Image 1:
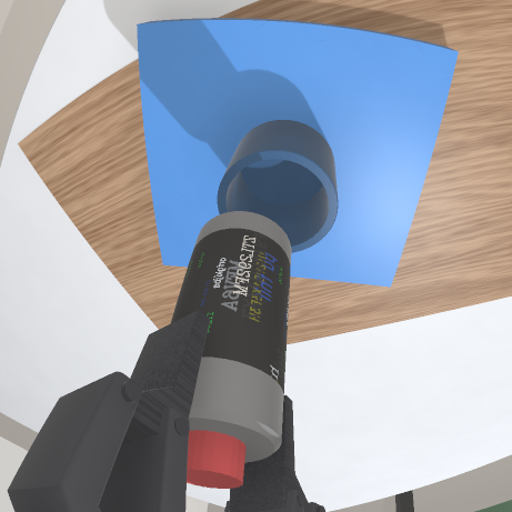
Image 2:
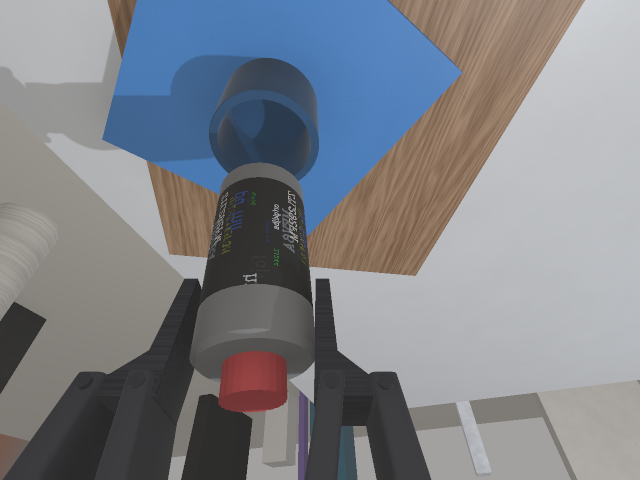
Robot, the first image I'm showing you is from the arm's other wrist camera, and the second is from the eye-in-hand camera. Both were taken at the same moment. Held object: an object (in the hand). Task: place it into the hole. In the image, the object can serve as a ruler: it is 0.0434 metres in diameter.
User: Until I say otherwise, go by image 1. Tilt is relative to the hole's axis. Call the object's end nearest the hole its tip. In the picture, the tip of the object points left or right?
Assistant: left
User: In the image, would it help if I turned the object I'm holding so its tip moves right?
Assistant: Yes
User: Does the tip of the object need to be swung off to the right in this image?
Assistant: Yes.
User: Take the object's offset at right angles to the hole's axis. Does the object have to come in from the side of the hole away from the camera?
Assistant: Yes
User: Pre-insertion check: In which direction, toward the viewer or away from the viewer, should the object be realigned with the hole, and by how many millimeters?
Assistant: Toward the viewer, 9.4 mm
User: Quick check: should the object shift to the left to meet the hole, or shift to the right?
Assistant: It should shift to the right.
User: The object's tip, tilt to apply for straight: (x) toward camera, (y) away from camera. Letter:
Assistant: y
